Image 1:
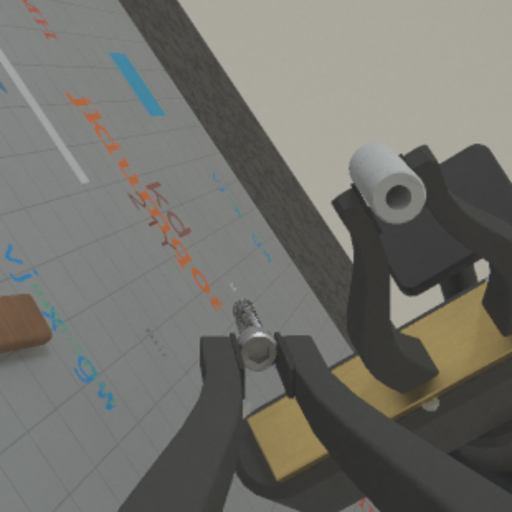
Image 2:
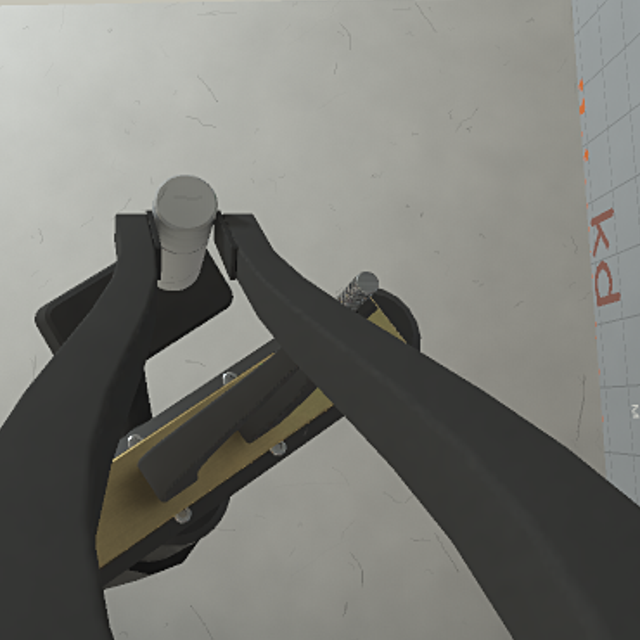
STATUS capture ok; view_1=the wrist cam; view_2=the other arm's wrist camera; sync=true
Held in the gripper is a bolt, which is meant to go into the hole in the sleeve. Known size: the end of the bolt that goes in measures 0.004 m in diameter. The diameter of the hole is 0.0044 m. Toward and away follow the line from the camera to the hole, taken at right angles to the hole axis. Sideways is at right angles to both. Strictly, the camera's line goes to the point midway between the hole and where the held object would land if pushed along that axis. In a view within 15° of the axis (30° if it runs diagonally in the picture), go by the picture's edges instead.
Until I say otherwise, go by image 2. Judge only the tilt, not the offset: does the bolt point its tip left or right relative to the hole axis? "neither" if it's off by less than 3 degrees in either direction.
right
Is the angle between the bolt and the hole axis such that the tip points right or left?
right
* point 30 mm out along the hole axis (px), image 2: [158, 326]
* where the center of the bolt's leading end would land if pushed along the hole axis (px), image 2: [369, 280]
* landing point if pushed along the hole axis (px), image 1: [243, 307]
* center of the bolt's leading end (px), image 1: [243, 309]
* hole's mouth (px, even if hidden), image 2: [171, 265]
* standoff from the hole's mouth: 0.9 mm
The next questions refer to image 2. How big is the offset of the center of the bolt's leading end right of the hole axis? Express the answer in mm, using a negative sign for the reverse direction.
30.2
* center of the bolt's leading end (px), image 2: [367, 282]
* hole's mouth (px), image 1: [398, 197]
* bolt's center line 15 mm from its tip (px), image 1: [252, 334]
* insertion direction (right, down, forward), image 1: [0.01, -0.34, 0.94]
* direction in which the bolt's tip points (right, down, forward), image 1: [-0.02, -0.26, 0.96]
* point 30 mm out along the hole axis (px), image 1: [441, 250]
